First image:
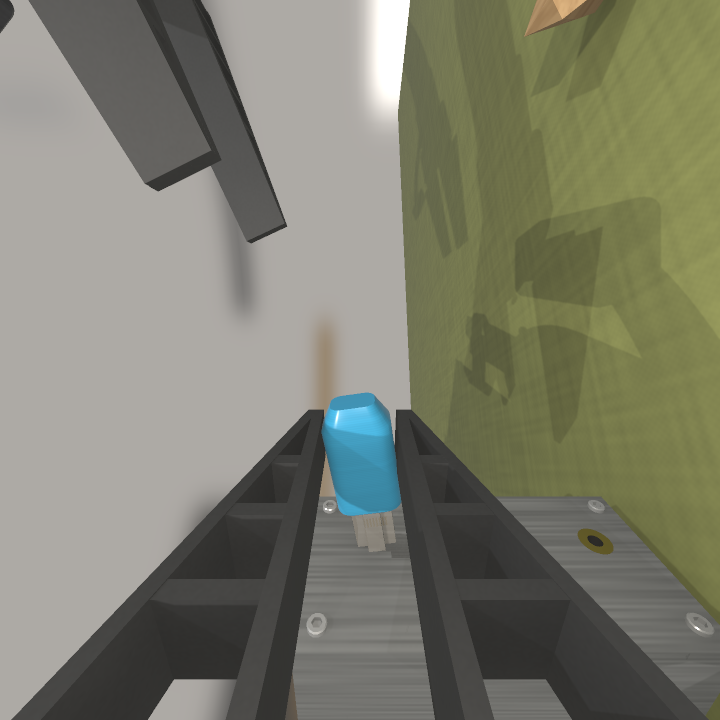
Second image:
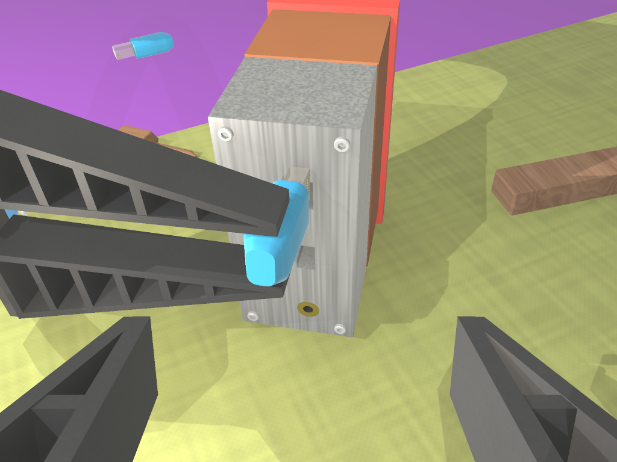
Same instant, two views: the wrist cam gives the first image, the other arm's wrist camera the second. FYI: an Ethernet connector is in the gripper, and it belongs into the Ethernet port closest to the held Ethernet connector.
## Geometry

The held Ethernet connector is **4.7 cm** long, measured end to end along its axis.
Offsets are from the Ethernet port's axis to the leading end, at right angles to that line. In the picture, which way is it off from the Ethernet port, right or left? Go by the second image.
left
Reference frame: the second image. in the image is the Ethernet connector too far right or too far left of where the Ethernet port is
too far left
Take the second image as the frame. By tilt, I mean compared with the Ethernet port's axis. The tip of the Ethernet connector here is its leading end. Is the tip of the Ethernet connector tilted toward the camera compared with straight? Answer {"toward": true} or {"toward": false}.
{"toward": false}
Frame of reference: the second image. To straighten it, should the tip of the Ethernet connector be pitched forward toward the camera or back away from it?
The tip should be pitched forward toward the camera.
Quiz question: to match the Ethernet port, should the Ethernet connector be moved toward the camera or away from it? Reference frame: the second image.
Away from it
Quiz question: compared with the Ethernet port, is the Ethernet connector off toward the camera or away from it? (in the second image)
Toward it
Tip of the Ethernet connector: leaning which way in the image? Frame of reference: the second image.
Right
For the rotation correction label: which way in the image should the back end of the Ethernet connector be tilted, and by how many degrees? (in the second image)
Right, 3°
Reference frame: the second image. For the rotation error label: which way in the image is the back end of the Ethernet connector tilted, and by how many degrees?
Left, 3°
